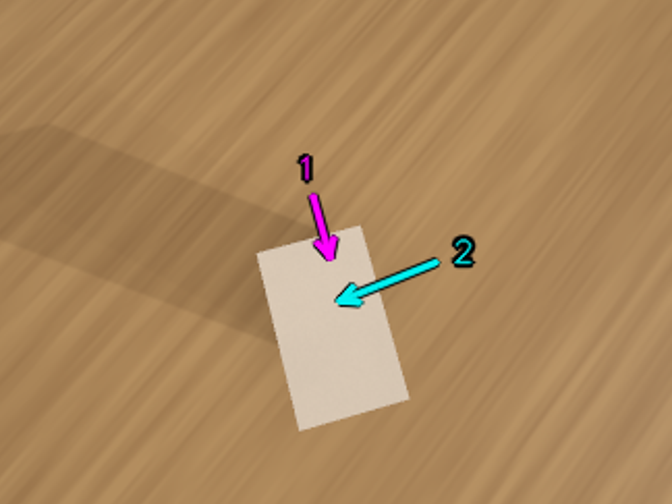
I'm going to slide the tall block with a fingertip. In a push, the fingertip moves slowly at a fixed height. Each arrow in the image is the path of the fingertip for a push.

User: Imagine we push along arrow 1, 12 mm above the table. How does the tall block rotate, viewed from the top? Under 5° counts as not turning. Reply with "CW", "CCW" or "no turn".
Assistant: CW
